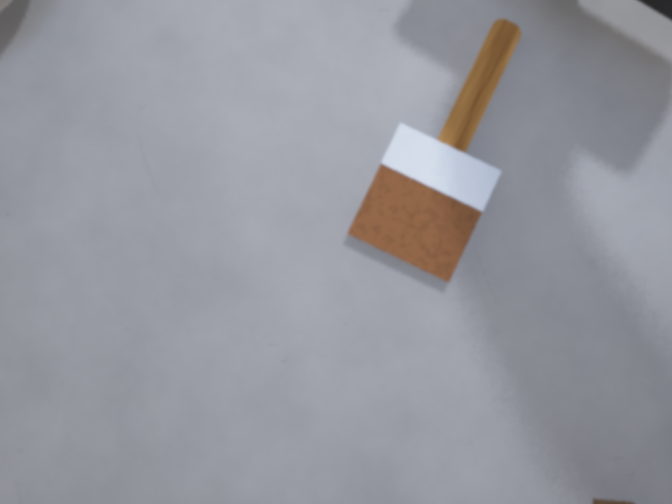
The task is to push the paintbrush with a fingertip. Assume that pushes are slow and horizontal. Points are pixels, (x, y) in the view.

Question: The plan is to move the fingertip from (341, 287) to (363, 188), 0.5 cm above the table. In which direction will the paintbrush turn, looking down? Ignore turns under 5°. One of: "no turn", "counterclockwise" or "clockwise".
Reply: clockwise
